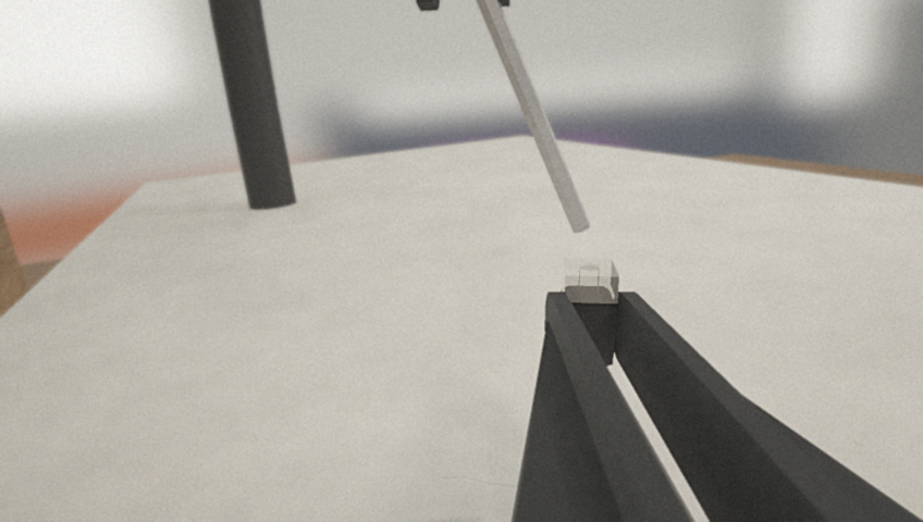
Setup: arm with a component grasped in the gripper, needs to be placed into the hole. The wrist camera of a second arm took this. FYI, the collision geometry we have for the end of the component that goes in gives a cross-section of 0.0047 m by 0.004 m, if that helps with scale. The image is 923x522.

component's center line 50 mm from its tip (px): (496, 21)
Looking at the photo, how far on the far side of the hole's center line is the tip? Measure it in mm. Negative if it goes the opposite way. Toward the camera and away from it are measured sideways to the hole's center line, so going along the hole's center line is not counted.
0
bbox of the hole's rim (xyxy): [579, 263, 599, 270]
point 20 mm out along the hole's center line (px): (594, 184)
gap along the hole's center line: 9 mm
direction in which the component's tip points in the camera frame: [0.42, 0.86, 0.29]
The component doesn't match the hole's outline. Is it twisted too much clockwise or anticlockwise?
clockwise
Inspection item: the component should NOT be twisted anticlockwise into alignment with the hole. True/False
False
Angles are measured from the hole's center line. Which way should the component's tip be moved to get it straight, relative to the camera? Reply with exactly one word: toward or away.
toward
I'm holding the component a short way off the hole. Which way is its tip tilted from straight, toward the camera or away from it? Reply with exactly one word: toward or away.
away
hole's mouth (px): (589, 267)
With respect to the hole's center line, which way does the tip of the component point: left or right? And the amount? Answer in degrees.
right, 23 deg
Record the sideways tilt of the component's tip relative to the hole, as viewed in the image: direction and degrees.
Right, 23°
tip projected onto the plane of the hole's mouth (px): (580, 266)
